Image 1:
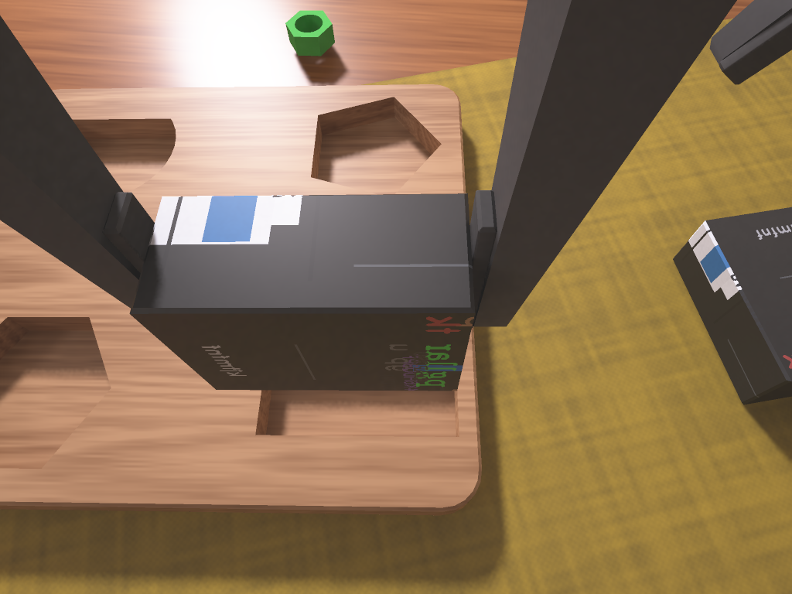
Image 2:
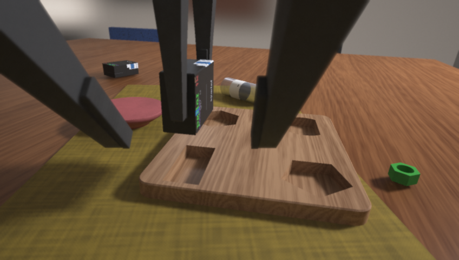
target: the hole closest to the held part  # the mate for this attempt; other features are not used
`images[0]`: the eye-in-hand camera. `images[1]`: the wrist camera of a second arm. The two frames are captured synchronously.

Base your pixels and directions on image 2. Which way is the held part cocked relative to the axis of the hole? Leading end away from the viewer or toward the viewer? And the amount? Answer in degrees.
0°
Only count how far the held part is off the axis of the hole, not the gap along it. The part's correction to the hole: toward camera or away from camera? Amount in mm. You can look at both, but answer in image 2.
Toward camera, 1.0 mm.
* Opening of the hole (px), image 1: (358, 389)
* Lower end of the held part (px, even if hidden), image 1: (339, 343)
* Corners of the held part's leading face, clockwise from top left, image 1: (235, 302), (450, 302), (453, 388), (220, 387)
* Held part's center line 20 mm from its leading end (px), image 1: (323, 297)
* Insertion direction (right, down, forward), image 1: [0.03, 0.46, 0.89]
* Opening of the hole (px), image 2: (191, 162)
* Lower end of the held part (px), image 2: (190, 120)
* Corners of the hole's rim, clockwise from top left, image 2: (186, 145), (215, 148), (198, 185), (162, 180)
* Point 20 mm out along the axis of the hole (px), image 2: (190, 136)
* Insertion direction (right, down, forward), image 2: [-0.02, 0.91, 0.41]
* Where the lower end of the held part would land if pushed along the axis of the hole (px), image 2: (192, 161)
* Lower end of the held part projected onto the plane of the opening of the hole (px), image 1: (354, 390)
